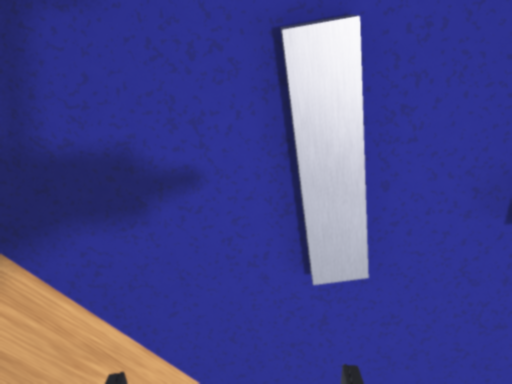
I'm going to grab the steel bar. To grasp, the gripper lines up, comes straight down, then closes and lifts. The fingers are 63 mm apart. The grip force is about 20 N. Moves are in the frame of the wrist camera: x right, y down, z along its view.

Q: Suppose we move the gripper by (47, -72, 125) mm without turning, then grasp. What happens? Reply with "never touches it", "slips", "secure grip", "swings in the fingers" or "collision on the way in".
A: secure grip

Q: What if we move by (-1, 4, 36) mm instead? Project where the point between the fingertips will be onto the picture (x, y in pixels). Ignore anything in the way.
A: (236, 342)

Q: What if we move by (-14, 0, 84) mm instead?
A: (215, 298)
